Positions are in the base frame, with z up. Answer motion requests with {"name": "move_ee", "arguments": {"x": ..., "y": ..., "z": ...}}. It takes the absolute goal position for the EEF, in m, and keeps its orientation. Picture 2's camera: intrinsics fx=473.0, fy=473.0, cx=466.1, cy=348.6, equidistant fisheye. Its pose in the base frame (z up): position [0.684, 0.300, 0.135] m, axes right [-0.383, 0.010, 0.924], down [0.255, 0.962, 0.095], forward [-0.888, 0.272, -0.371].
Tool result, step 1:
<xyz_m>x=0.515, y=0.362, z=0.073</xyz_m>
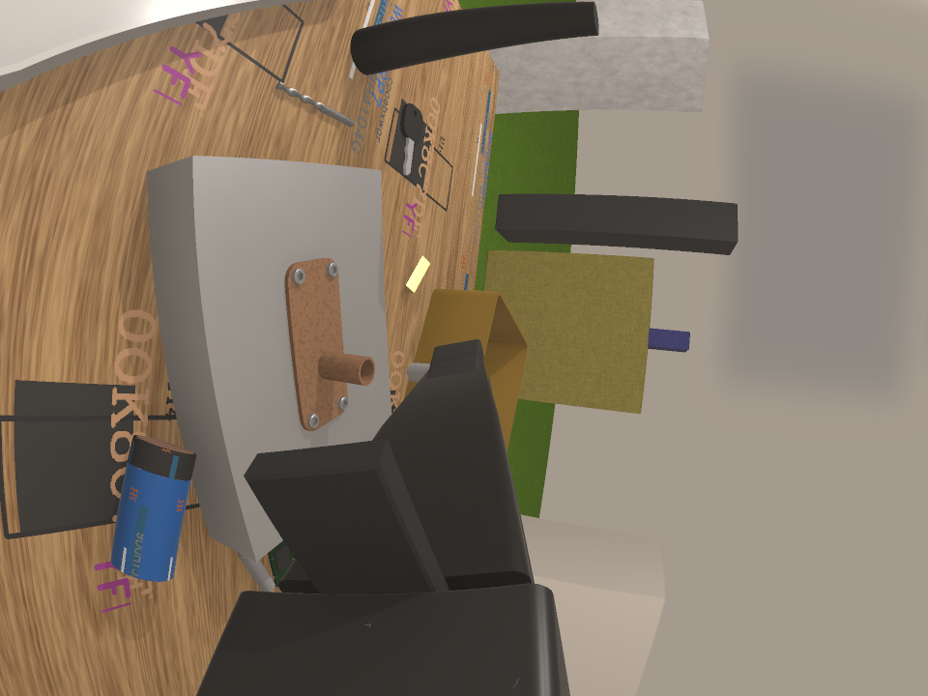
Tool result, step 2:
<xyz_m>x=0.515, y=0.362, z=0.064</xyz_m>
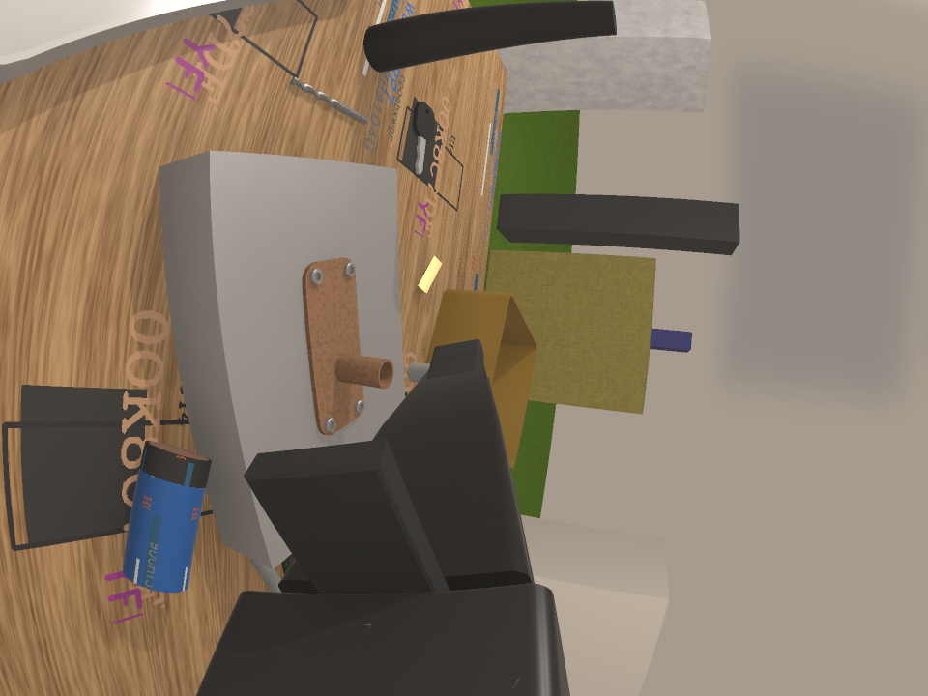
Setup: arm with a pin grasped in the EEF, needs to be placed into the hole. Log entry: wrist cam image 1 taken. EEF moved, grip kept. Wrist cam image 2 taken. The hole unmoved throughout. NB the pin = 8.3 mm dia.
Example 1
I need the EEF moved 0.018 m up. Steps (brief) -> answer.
Now at x=0.515, y=0.362, z=0.064
Move by x=0.000, y=0.000, z=0.018
x: 0.515 + 0.000 = 0.515
y: 0.362 + 0.000 = 0.362
z: 0.064 + 0.018 = 0.082
Answer: {"name": "move_ee", "arguments": {"x": 0.515, "y": 0.362, "z": 0.082}}
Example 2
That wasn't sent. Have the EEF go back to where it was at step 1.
{"name": "move_ee", "arguments": {"x": 0.515, "y": 0.362, "z": 0.073}}
